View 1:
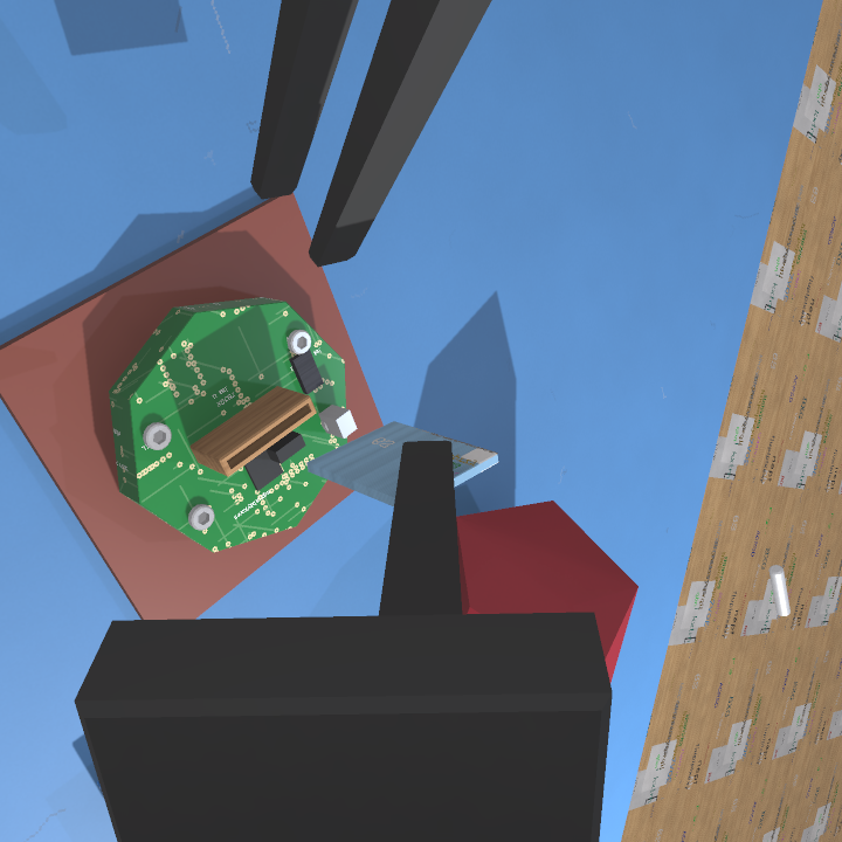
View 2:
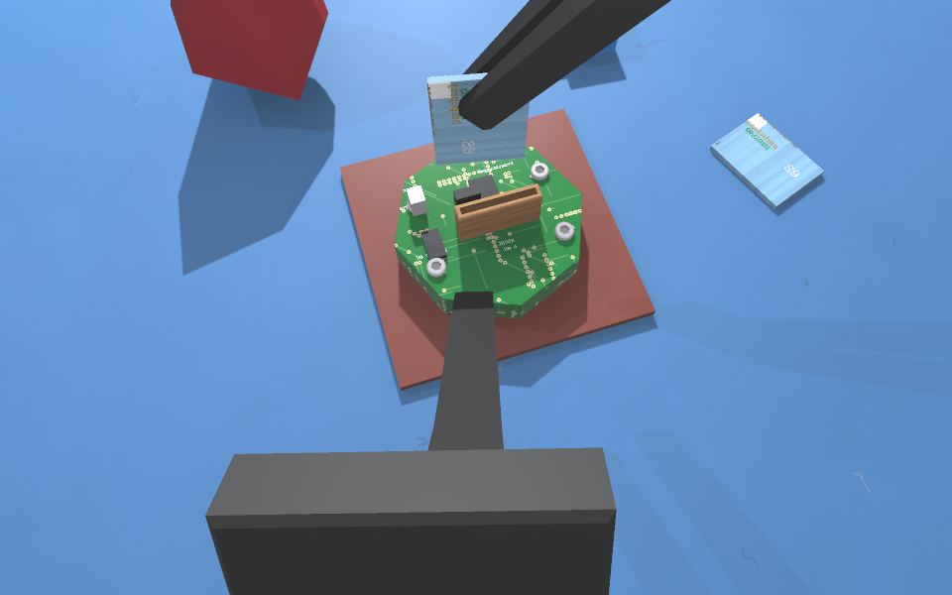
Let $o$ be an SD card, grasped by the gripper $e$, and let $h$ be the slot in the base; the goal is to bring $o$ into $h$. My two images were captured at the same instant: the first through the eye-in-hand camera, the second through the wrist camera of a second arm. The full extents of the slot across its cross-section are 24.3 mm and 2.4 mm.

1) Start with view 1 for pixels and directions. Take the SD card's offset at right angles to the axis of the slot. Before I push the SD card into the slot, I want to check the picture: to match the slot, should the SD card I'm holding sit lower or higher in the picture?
lower

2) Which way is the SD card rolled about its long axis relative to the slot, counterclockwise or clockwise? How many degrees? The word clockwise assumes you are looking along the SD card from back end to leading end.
12° clockwise

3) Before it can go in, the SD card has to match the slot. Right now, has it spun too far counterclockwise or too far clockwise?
clockwise

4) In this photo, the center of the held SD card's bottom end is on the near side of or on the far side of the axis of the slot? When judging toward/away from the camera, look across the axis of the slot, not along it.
far side

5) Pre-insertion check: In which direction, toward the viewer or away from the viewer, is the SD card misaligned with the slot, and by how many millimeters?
Away from the viewer, 3.8 mm
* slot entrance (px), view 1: [270, 435]
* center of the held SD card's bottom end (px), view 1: [352, 445]
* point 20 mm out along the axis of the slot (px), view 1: [321, 454]
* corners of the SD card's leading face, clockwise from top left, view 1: [305, 462], [393, 420], [394, 429], [307, 471]
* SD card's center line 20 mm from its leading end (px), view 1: [413, 467]
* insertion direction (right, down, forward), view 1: [-0.67, -0.19, 0.71]
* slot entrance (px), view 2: [498, 200]
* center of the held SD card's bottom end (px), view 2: [480, 158]
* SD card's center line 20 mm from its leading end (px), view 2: [479, 110]
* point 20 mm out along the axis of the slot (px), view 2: [500, 162]
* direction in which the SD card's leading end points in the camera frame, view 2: [0.01, 0.40, 0.92]
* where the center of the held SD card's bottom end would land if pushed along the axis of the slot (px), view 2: [480, 204]
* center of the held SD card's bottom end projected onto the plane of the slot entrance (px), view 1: [289, 423]

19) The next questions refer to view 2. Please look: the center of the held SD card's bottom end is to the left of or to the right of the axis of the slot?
left

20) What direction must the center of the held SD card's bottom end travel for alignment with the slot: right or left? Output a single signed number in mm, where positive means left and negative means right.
-5.5
